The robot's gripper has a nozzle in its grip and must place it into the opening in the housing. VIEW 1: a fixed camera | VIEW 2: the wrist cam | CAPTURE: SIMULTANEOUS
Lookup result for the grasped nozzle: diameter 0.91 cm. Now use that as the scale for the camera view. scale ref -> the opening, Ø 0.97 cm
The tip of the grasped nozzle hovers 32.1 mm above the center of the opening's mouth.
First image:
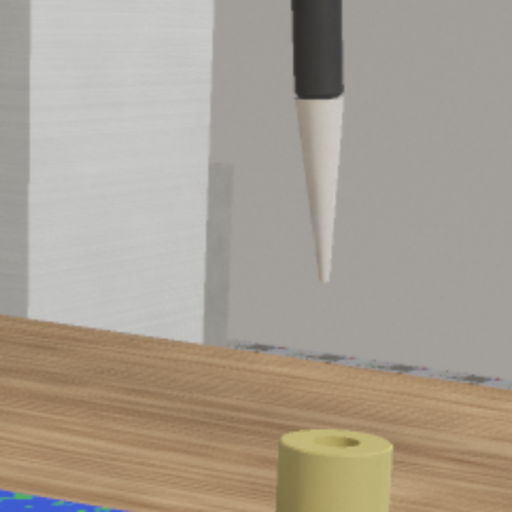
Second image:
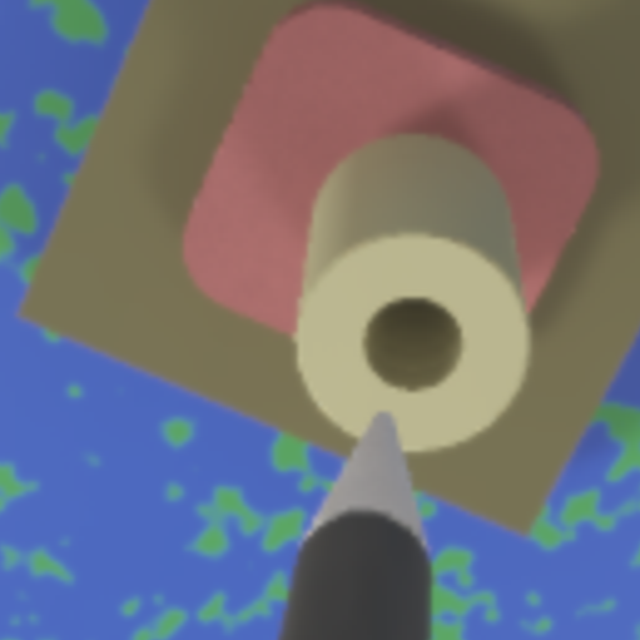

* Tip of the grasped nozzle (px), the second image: [383, 421]
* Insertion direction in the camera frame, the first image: [-0.06, 0.95, 0.30]
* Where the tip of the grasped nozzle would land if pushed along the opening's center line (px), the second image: [386, 295]
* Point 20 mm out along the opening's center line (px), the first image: [341, 341]
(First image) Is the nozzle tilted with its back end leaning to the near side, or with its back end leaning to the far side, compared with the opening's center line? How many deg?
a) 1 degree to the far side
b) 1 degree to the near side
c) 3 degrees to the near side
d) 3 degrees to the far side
c
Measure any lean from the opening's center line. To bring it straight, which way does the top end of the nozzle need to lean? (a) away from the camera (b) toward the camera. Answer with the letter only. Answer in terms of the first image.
a
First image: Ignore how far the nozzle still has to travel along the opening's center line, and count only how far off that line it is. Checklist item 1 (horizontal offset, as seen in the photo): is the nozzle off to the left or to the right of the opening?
Left
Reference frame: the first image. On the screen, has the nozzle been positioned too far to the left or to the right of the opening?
It has been positioned too far to the left.
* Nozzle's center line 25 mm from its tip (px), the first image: [320, 149]
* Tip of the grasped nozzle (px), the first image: [324, 281]
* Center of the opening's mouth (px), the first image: [336, 441]
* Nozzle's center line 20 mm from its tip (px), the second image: [372, 502]
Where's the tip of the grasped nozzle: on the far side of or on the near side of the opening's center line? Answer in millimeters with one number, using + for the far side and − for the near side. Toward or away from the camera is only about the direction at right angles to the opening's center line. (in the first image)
-4
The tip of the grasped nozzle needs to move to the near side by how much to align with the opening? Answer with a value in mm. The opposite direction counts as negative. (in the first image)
-4
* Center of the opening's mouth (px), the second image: [413, 344]
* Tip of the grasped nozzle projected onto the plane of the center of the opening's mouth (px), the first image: [316, 444]
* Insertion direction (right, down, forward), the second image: [0.06, -0.36, 0.93]
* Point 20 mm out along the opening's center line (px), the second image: [414, 422]
